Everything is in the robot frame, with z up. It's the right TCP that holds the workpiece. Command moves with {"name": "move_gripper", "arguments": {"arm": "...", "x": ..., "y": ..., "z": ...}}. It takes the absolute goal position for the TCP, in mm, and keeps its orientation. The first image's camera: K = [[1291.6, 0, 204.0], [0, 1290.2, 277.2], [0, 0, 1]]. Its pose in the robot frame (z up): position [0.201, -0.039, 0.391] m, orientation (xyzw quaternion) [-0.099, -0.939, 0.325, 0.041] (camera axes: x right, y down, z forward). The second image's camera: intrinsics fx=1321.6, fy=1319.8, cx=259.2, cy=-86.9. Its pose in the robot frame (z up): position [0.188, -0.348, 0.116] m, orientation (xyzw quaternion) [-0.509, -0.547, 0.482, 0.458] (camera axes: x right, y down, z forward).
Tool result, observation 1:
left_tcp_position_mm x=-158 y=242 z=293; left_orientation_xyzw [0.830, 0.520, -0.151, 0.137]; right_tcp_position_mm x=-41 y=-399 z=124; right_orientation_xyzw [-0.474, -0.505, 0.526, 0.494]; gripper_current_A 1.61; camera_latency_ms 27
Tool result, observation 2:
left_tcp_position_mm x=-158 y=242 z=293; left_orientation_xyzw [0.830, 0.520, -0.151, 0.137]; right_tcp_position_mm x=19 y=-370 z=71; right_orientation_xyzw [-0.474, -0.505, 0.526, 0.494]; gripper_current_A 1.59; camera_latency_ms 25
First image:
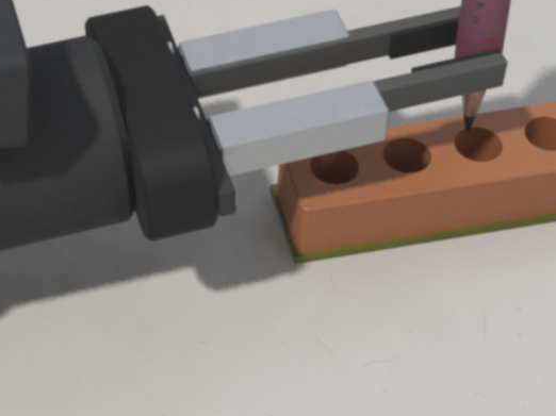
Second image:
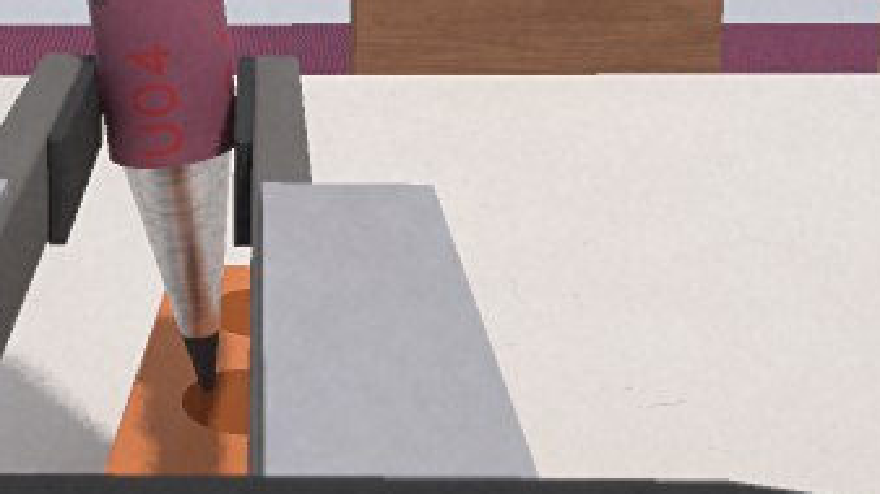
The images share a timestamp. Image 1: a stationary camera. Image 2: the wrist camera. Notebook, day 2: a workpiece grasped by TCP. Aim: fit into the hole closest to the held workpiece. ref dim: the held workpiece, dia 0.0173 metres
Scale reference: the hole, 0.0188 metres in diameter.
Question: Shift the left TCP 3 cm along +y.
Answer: {"name": "move_gripper", "arguments": {"arm": "left", "x": -158, "y": 272, "z": 293}}
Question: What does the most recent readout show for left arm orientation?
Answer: [0.830, 0.520, -0.151, 0.137]
